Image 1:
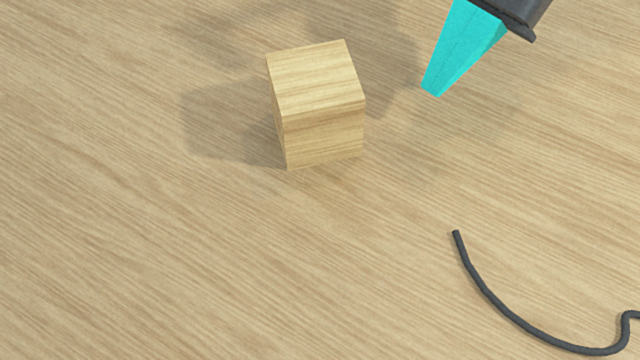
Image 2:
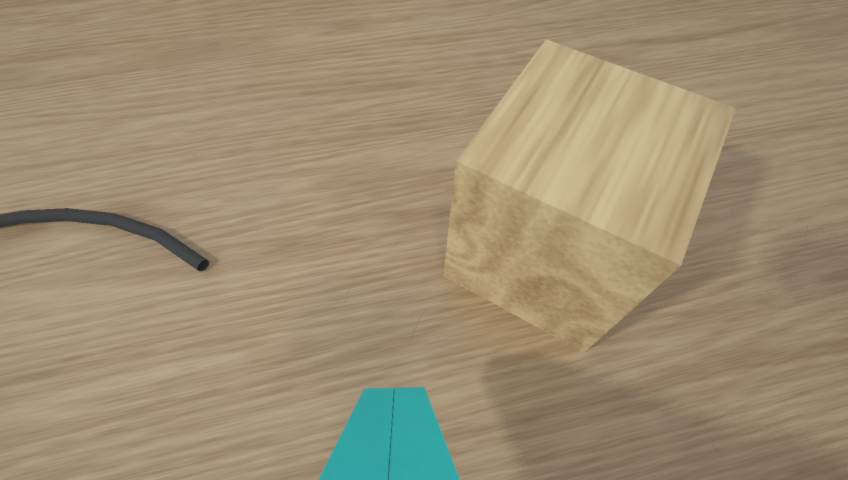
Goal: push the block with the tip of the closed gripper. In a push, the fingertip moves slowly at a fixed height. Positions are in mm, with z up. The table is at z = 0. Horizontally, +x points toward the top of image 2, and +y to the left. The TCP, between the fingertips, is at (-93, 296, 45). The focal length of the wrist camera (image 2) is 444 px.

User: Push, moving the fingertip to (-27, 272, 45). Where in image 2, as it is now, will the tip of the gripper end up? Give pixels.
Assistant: (471, 200)

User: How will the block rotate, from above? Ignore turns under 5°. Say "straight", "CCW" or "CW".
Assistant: CW
